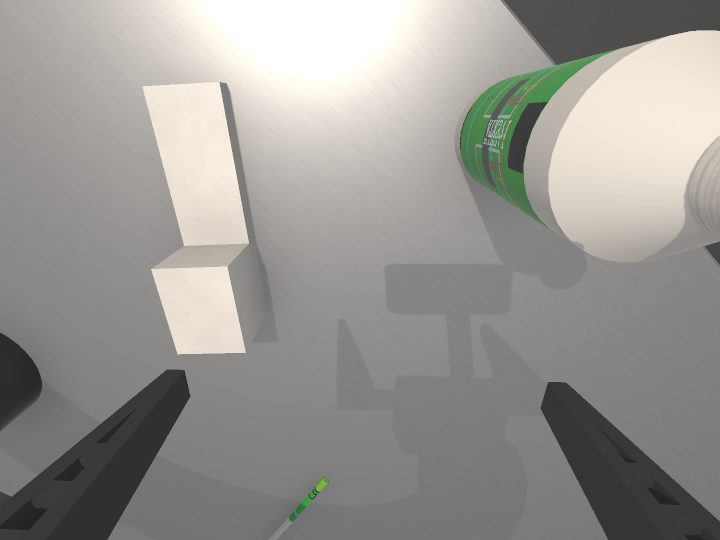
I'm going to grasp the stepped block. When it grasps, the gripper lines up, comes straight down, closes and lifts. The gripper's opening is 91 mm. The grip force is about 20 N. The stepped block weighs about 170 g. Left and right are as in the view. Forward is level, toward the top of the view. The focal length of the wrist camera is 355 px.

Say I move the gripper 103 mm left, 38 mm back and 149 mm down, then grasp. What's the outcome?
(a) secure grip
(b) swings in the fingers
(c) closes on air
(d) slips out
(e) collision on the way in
a
